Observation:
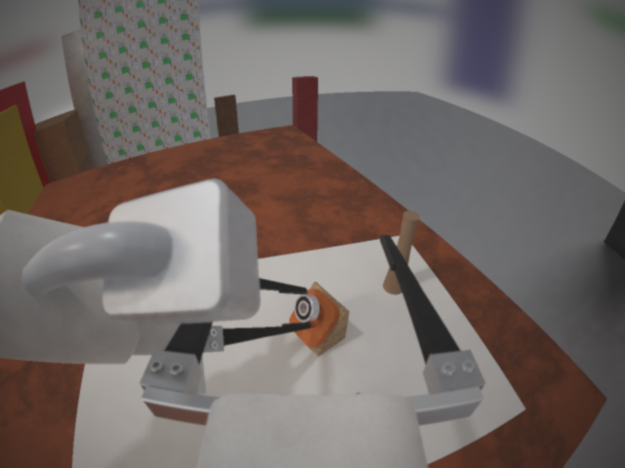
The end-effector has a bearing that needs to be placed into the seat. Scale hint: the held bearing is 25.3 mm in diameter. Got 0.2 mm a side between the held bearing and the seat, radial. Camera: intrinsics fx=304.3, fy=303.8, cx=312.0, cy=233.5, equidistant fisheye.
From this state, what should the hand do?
Swing the bearing's back end 9° to the near side, pivoting on its leading end. Move the bearing 5 mm toward the bottom of the picture and 5 mm to the far side. Then slide it straight in.
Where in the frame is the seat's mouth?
(311, 313)
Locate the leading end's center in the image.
(309, 308)
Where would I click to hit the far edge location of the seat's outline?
(301, 314)
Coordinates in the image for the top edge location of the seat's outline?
(311, 300)
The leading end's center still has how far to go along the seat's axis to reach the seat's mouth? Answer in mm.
10 mm
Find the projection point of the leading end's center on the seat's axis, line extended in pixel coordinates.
(305, 314)
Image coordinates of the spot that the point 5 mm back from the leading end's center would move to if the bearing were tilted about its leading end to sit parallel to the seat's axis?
(306, 308)
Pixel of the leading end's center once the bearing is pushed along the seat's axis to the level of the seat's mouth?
(316, 308)
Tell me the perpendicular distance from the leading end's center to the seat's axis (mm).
8 mm
